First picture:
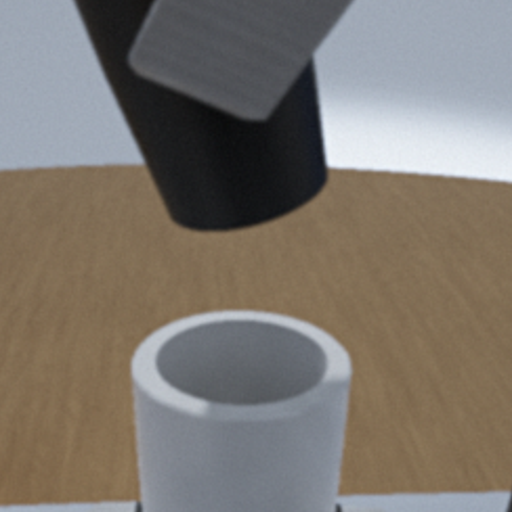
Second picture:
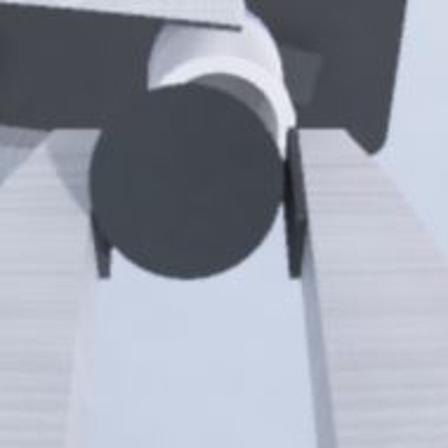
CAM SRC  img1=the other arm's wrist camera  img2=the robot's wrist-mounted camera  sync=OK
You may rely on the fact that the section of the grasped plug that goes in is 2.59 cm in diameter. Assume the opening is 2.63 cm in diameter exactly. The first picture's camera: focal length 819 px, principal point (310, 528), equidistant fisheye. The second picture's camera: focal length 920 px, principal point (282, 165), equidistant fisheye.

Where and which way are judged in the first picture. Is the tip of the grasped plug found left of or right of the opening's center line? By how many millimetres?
0.0 mm
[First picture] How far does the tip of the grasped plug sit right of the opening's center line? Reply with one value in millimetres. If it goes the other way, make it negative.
0.0
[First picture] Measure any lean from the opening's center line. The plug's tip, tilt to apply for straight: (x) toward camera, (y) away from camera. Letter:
x
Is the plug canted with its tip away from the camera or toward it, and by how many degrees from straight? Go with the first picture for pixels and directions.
Tip away from the camera, 10°
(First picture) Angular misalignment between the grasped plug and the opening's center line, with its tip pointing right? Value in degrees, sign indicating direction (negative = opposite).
16
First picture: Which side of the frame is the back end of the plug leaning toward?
Left
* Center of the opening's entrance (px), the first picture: (241, 358)
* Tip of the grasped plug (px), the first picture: (247, 187)
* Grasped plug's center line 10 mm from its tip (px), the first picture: (228, 123)
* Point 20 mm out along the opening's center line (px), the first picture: (245, 235)
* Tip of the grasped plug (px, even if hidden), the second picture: (220, 172)
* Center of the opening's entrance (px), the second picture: (218, 132)
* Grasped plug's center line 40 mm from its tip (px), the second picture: (188, 180)
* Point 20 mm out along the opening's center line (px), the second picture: (220, 160)
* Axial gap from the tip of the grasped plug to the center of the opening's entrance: 27.2 mm
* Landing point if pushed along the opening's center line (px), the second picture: (218, 131)
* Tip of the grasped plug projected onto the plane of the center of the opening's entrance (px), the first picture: (241, 358)
